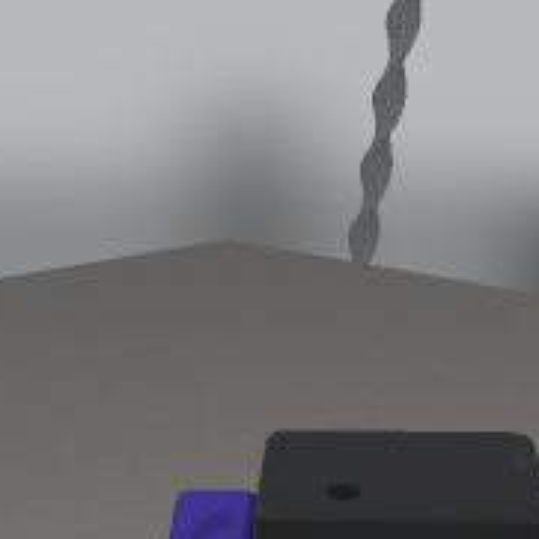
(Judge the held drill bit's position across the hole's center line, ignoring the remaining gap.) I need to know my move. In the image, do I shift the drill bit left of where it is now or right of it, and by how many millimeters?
Left of it, 1.4 mm
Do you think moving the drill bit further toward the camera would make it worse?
No
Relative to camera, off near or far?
Far
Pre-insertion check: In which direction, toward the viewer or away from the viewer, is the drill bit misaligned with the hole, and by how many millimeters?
Away from the viewer, 10.0 mm
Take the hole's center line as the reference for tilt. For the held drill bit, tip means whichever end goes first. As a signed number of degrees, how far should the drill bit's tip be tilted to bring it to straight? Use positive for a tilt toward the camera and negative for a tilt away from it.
+16.8°
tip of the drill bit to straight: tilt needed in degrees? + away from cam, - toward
-16.8°
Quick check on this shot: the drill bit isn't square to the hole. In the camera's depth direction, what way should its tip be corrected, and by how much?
Toward the camera, 16.8°
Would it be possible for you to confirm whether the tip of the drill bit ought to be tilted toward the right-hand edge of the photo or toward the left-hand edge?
It ought to be tilted toward the right-hand edge.
